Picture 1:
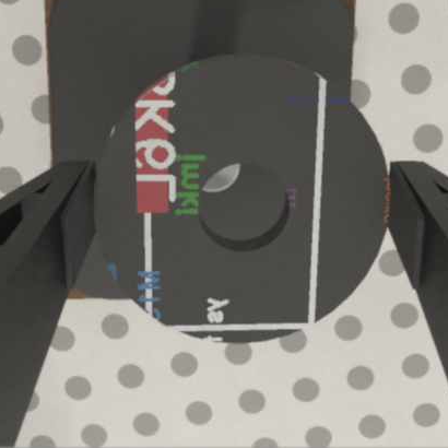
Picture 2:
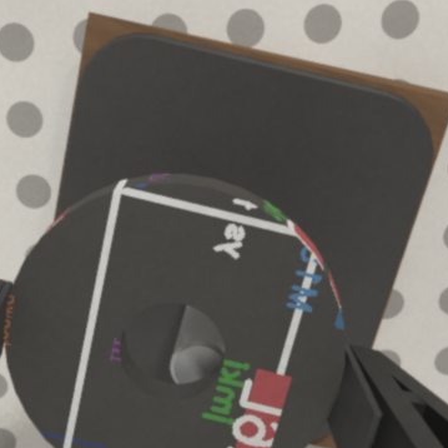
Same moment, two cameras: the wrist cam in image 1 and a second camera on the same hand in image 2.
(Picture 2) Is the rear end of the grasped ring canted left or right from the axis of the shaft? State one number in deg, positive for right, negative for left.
1
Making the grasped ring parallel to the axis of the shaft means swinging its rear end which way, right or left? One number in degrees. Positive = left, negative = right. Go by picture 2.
1
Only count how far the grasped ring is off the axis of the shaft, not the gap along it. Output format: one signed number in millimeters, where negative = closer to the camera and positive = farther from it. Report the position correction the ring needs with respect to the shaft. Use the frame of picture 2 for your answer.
5.0
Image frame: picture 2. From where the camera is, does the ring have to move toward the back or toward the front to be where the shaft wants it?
back
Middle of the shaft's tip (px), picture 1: [213, 166]
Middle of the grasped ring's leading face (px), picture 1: [241, 198]
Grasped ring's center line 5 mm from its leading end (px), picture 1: [243, 207]
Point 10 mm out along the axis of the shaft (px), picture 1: [217, 182]
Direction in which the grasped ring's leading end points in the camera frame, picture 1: [-0.09, -0.29, 0.95]
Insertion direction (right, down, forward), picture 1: [-0.10, -0.27, 0.96]
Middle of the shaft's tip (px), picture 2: [199, 369]
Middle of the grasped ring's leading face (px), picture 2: [175, 337]
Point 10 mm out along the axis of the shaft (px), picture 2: [192, 400]
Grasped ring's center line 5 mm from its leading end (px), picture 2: [172, 351]
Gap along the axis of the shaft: 1.7 mm
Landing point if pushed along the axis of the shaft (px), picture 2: [177, 332]
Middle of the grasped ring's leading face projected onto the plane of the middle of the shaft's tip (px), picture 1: [240, 195]
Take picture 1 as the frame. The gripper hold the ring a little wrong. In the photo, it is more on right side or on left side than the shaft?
Right side
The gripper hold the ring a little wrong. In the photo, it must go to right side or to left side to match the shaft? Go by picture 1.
Left side
